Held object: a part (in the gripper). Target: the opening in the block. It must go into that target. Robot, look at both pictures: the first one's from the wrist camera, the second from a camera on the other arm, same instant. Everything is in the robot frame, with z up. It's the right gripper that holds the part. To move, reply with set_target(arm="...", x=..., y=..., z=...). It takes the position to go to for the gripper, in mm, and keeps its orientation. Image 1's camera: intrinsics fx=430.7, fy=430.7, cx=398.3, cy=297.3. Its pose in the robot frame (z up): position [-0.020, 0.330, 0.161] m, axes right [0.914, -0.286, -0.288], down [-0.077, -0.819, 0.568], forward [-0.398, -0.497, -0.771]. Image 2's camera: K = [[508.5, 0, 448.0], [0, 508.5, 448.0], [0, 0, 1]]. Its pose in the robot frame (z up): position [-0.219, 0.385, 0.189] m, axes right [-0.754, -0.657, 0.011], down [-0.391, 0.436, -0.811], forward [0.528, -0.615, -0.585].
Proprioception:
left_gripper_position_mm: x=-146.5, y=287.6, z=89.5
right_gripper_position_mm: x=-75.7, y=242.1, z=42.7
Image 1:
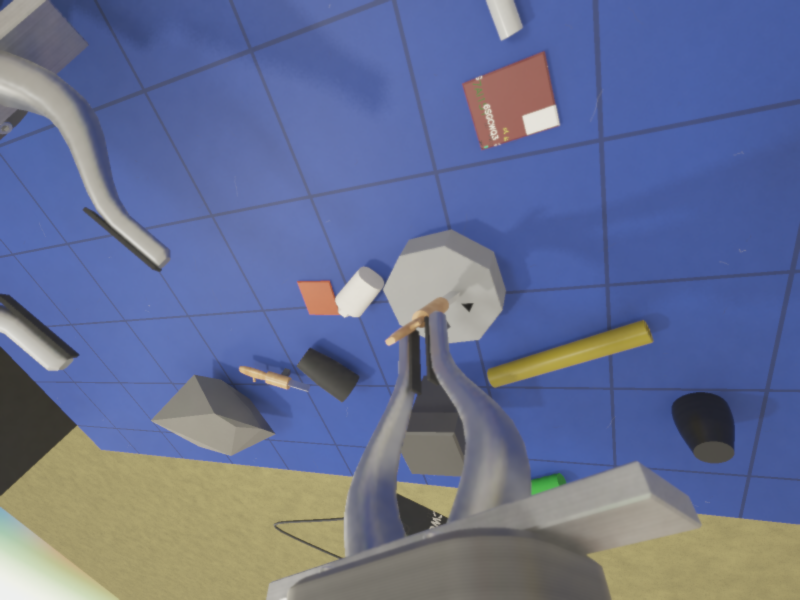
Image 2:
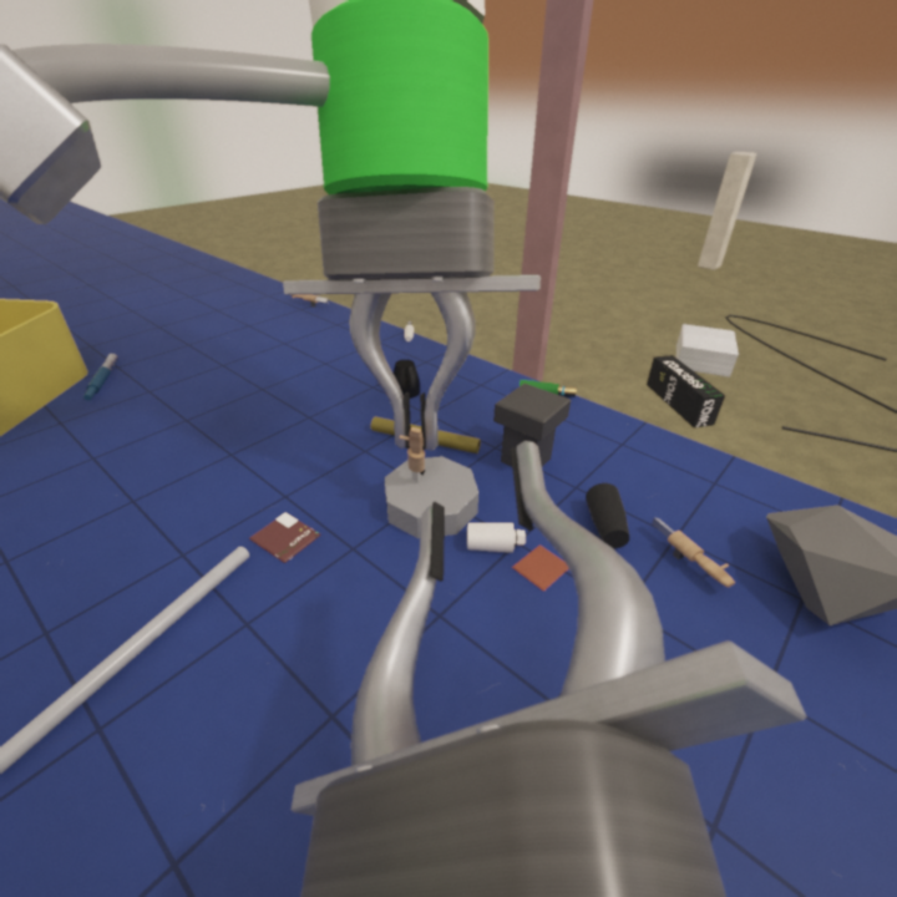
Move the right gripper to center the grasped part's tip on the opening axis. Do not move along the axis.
set_target(arm="right", x=-72.5, y=234.8, z=42.7)
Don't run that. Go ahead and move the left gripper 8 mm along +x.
set_target(arm="left", x=-138.5, y=287.6, z=89.5)
